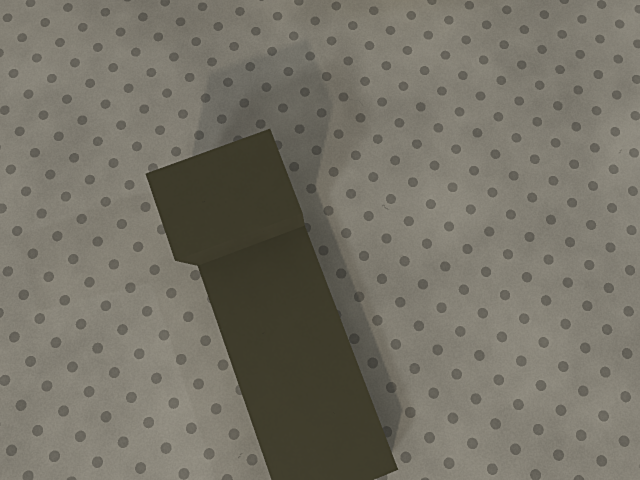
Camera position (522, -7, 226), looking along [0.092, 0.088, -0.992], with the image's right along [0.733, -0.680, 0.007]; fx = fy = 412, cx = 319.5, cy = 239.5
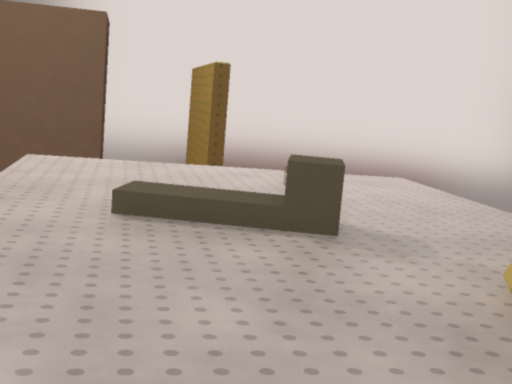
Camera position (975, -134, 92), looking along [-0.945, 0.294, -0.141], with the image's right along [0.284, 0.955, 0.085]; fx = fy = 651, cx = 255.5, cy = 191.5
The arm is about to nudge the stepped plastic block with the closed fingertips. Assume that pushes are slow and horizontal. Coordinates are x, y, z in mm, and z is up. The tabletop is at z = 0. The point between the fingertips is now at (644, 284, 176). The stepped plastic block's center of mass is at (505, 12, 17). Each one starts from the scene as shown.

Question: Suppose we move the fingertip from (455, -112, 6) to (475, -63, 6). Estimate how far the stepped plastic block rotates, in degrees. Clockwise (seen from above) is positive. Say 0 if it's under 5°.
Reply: 0

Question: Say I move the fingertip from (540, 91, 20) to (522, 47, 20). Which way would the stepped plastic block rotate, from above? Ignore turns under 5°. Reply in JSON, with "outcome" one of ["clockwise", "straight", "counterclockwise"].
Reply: {"outcome": "straight"}

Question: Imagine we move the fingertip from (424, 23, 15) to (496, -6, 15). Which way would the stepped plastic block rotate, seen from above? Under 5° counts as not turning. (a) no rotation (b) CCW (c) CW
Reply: b

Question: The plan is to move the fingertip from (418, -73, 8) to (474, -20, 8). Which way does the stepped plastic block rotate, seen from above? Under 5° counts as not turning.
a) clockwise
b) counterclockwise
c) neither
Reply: b

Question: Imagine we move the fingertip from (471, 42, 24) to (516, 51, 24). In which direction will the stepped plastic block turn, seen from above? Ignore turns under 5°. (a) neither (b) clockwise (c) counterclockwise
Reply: b

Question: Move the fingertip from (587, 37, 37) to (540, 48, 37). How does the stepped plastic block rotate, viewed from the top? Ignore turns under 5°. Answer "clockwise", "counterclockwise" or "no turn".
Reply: counterclockwise

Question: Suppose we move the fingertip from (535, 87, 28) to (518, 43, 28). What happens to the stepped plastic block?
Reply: It slides along with almost no turn.

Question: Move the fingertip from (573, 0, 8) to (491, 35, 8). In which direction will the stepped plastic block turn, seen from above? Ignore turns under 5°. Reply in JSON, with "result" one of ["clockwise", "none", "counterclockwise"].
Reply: {"result": "counterclockwise"}
